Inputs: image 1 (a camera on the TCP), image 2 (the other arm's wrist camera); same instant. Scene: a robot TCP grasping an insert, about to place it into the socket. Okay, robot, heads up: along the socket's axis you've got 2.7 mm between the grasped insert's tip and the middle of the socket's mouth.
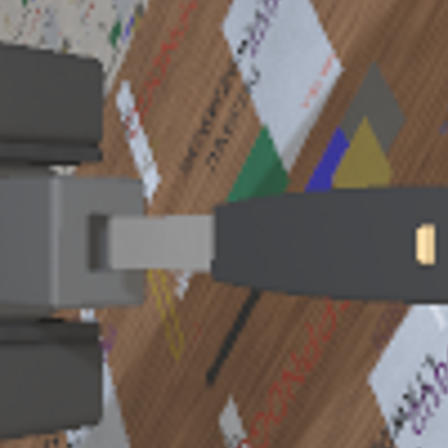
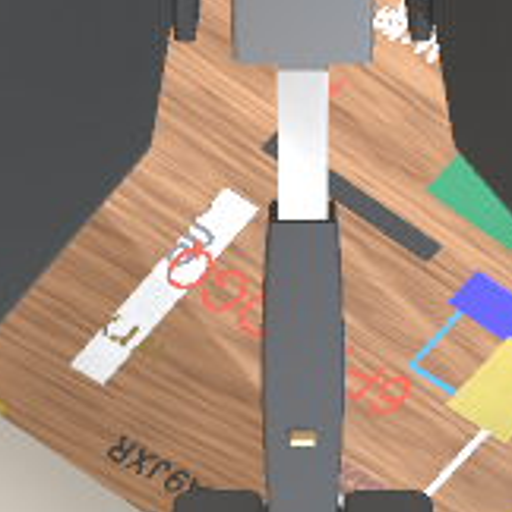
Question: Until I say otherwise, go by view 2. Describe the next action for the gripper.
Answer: It's lined up and straight, so push it straight in.
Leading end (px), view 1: [120, 242]
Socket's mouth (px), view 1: [102, 242]
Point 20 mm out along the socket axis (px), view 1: [253, 243]
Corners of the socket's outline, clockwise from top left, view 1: [88, 213], [115, 214], [115, 271], [88, 271]
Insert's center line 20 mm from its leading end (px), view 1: [276, 243]
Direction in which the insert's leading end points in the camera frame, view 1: [-0.68, -0.01, 0.73]
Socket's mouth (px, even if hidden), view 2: [302, 34]
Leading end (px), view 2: [302, 63]
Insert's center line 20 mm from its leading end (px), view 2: [302, 265]
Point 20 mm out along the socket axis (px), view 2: [302, 240]
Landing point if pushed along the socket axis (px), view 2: [302, 34]
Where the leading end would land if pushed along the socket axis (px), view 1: [102, 242]
